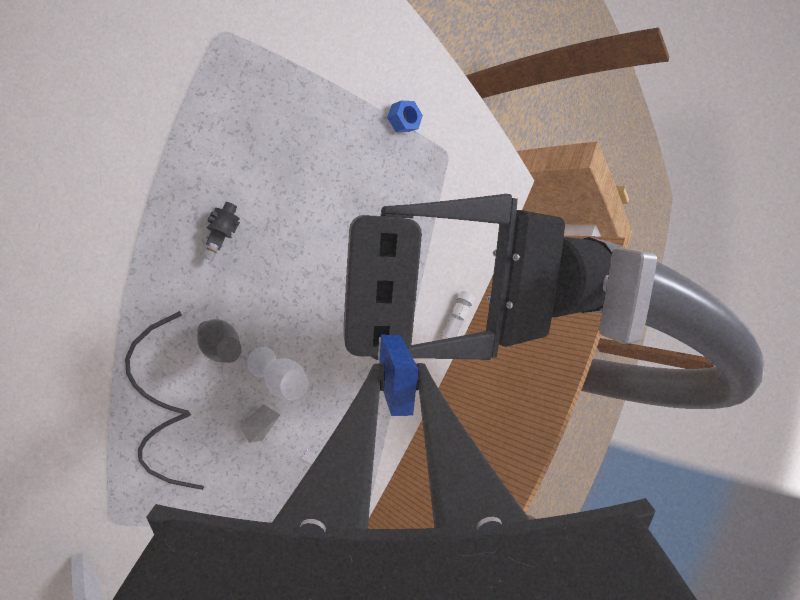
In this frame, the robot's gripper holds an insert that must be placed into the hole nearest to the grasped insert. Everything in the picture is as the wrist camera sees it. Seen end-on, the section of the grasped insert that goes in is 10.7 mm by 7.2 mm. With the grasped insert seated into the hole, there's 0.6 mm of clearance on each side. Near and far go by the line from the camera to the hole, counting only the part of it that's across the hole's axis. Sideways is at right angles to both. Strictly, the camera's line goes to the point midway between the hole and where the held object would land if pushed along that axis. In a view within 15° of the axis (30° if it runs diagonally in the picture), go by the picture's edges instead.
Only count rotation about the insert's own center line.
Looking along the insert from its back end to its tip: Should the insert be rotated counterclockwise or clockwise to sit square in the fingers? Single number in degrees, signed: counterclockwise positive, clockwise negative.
5
